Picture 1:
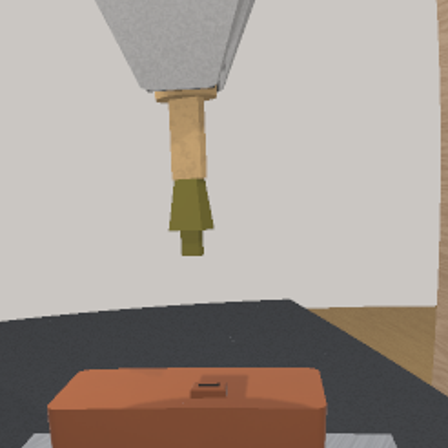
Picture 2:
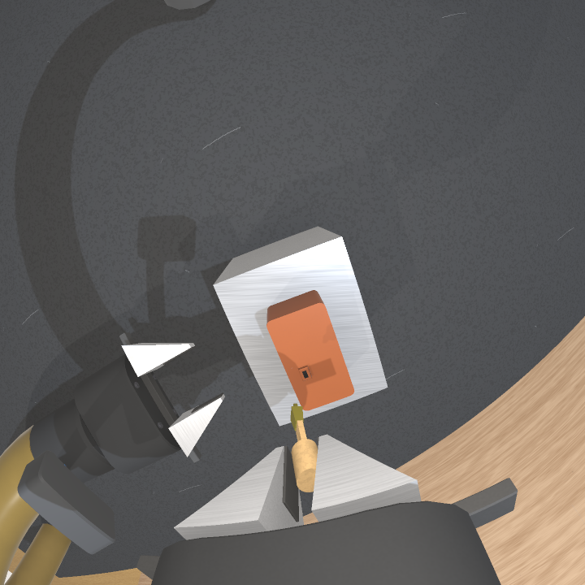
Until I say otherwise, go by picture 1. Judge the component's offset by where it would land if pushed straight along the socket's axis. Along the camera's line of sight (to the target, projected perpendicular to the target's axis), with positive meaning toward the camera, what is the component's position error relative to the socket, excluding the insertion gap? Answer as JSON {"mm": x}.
{"mm": 7.3}
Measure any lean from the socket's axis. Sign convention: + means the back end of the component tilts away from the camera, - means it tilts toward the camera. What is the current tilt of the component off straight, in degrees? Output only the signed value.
+3
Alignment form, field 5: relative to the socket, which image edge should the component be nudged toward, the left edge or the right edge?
Right edge
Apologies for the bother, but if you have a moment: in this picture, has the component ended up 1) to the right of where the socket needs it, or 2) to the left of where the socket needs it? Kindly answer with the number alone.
2
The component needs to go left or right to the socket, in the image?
Right
